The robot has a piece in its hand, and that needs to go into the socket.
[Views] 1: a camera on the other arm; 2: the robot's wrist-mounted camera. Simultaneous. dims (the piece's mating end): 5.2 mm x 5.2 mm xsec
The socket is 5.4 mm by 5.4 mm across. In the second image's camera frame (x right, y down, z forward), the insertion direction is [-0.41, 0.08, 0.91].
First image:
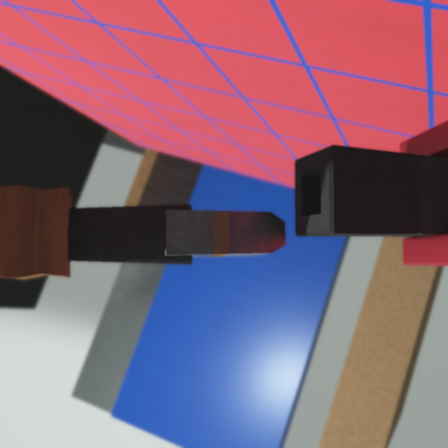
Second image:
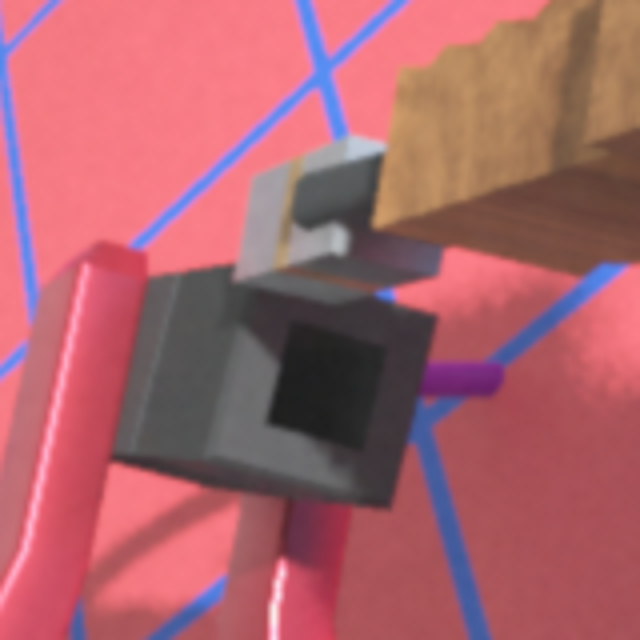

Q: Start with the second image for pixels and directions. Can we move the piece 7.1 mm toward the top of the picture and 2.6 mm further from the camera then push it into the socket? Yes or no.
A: No. That move goes the wrong way. Swing the piece's rear end 3 degrees toward the bottom of the picture, pivoting on its tip. Twist it 4 degrees clockwise, as seen from its rear end. Shift the piece 7.1 mm toward the bottom of the picture and 2.6 mm further from the camera. Then guide it straight in.
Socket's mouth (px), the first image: [310, 193]
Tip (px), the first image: [281, 234]
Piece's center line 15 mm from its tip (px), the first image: [159, 234]
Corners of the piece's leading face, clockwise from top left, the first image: [277, 224], [285, 221], [285, 244], [278, 246]
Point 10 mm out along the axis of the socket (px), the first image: [230, 189]
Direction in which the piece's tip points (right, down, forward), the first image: [0.89, 0.01, 0.46]
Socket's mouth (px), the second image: [327, 385]
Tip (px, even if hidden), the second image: [276, 245]
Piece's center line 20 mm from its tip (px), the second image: [448, 188]
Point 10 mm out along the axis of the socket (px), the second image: [405, 385]
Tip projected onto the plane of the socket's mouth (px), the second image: [266, 247]
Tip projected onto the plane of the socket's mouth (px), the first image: [292, 234]
